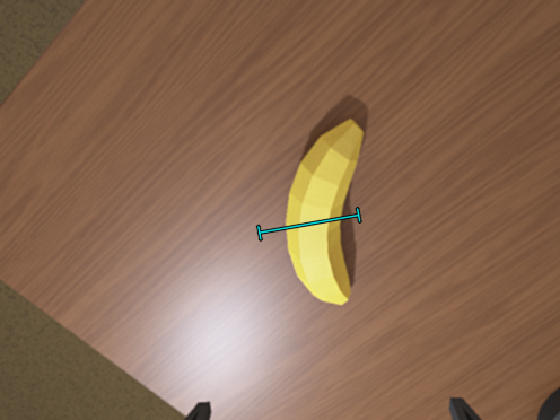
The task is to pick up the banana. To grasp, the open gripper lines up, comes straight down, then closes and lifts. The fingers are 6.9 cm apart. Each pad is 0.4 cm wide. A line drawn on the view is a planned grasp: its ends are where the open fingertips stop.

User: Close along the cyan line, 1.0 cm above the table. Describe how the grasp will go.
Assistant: It's held firmly, and lifts cleanly.
